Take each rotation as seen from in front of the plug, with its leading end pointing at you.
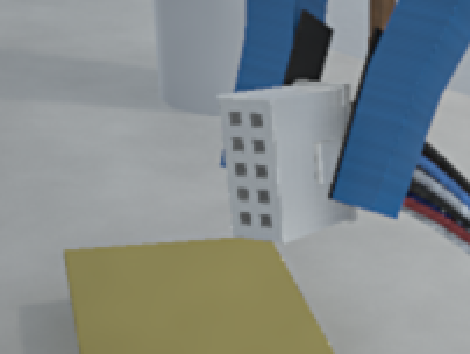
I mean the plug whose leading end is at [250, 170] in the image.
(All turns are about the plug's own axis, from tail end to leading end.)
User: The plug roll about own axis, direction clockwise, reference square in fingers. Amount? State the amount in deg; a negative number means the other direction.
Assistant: -9
